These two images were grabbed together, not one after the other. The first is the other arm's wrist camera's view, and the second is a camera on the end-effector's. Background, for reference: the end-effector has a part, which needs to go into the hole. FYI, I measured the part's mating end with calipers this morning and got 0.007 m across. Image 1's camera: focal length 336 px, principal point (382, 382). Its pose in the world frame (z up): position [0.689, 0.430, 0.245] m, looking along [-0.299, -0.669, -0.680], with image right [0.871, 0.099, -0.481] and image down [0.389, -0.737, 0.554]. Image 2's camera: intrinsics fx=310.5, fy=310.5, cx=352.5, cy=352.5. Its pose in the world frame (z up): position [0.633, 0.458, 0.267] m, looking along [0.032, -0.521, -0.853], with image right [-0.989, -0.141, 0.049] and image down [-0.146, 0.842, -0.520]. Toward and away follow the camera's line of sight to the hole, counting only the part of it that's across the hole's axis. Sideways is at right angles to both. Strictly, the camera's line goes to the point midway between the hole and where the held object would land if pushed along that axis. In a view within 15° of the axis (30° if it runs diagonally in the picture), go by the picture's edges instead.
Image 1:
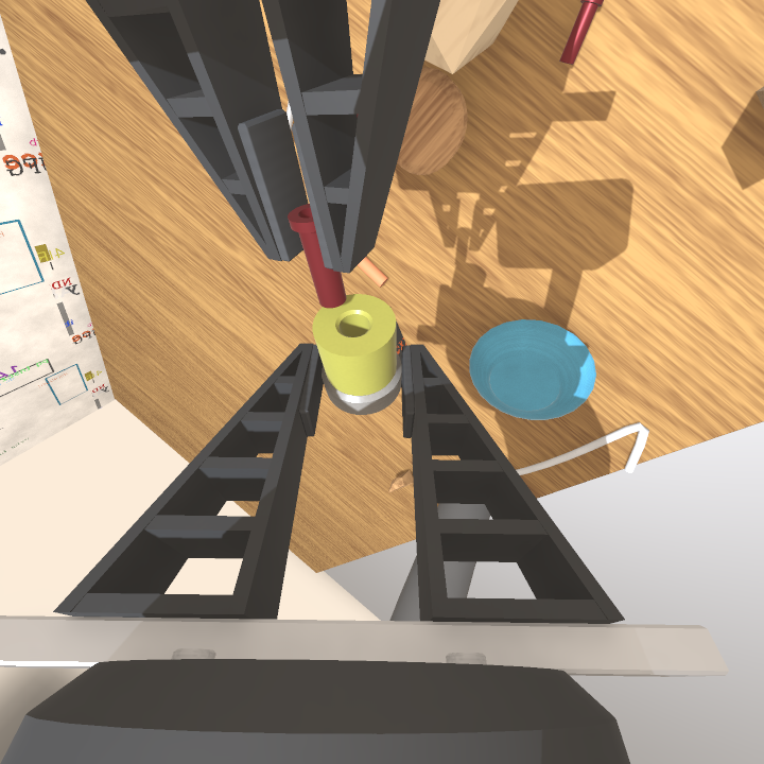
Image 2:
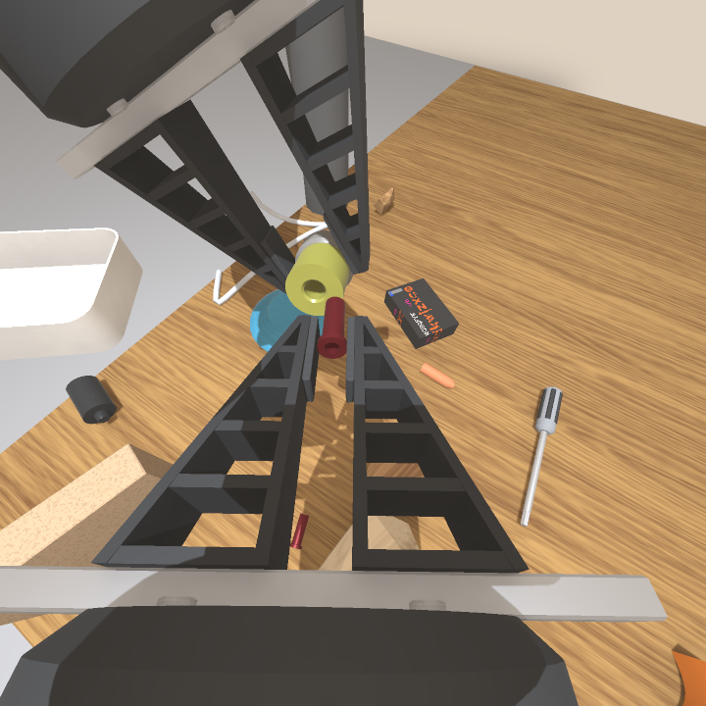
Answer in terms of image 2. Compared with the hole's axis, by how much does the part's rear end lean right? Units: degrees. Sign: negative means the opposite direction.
7.9
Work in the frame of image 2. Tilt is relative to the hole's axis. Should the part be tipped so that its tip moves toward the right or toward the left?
Its tip should move toward the right.
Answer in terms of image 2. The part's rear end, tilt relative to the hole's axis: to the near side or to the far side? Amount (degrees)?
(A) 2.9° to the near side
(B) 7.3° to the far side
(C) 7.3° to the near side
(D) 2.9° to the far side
D
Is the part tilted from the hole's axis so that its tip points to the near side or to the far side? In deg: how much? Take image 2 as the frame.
Near side, 2.9°
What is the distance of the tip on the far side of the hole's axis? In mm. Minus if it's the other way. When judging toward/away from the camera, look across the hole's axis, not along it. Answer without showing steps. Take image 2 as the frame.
0.8
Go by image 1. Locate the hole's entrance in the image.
(354, 323)
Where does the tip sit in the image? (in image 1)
(332, 299)
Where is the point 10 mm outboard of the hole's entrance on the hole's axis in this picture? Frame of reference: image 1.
(349, 291)
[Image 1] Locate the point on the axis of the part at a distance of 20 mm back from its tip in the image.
(312, 219)
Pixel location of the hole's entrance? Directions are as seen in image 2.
(314, 291)
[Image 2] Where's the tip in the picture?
(335, 304)
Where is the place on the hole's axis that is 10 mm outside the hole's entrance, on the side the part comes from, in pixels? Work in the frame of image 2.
(307, 306)
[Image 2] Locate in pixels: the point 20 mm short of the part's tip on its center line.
(332, 345)
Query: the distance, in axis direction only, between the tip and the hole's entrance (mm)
1.8 mm
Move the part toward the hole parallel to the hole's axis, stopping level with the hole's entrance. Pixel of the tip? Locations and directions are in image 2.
(336, 302)
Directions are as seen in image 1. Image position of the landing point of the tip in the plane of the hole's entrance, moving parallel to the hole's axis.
(334, 304)
